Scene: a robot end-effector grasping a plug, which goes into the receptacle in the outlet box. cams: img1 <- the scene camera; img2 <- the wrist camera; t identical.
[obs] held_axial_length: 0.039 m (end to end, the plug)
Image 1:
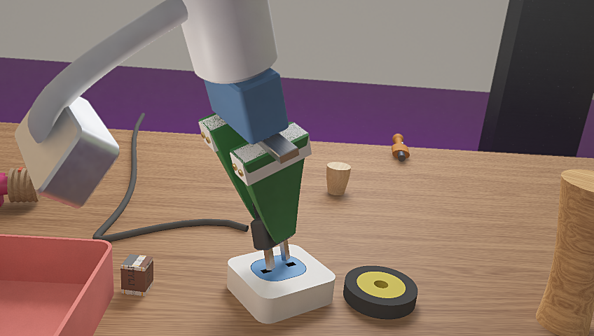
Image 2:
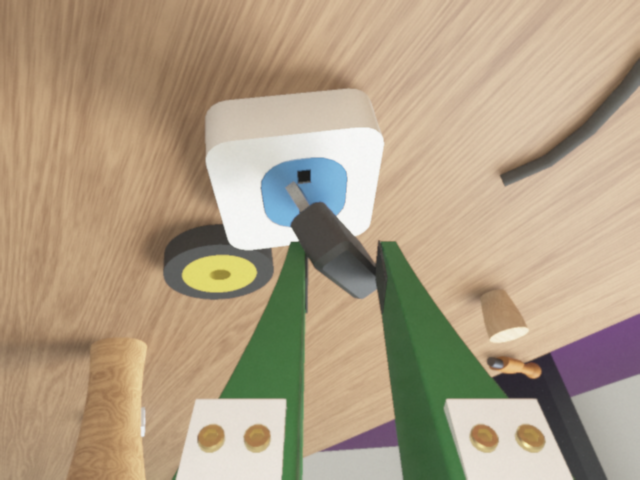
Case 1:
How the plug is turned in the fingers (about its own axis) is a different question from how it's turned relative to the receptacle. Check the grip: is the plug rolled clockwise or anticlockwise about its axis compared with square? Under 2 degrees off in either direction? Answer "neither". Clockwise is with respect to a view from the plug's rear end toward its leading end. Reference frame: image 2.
anticlockwise

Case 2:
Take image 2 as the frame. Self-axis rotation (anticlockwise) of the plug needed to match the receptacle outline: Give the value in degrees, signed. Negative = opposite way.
-27

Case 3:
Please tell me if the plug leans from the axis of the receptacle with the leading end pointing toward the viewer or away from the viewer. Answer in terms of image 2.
away

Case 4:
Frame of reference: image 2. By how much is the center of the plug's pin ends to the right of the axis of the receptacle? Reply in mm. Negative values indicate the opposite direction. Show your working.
Leading end at [306, 200], receptacle at [304, 195]
Gap along the axis ≈ 2.6 mm
Pushed straight in, it lands at [305, 195]
Its miss has a component of 0.5 px to the right
Scale that way ≈ 2.55 px/mm
Offset = 0.5 / 2.55 = 0.2 mm
Answer: 0.2

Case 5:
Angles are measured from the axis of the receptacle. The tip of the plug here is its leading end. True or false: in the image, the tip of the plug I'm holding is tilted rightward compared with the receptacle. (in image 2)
False
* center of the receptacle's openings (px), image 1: [278, 267]
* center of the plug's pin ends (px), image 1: [278, 264]
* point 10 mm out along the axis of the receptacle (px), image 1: [279, 255]
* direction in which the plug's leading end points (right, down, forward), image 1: [0.14, 0.98, 0.13]
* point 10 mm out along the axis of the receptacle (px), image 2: [308, 216]
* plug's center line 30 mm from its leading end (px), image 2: [342, 257]
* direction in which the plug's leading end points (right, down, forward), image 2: [-0.44, -0.71, 0.55]
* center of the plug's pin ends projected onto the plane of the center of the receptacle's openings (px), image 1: [278, 267]

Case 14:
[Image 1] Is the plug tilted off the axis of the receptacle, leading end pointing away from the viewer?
no

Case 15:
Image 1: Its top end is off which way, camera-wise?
Away from the camera.
